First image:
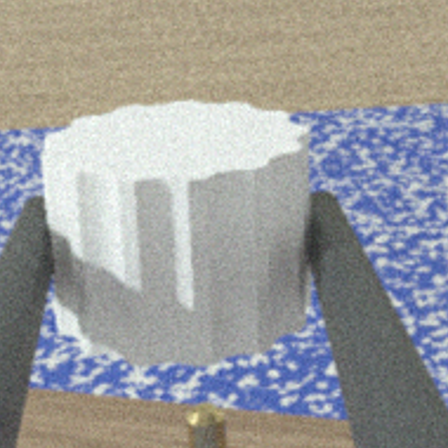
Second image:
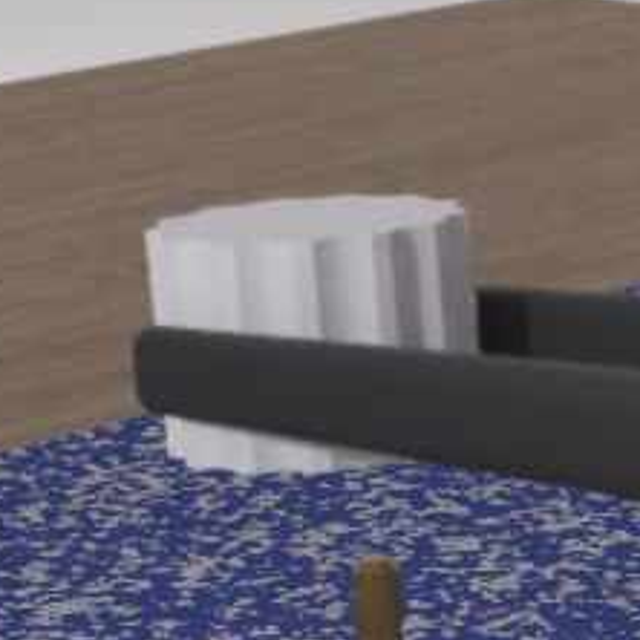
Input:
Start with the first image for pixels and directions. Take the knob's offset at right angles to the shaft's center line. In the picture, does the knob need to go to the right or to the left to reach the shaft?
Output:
It needs to go to the right.
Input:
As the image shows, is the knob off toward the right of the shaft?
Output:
No
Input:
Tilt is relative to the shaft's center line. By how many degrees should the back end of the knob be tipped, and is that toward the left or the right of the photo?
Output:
1.8°, toward the left.
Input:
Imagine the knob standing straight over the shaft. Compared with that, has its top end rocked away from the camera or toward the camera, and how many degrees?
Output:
Away from the camera, 4.2 degrees.
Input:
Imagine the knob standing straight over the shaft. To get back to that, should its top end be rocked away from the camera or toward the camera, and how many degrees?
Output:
Toward the camera, 4.2 degrees.
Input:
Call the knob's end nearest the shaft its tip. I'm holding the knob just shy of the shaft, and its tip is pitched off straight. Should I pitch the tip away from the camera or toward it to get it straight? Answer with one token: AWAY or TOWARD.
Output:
AWAY
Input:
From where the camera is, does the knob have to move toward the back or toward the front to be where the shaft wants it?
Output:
front
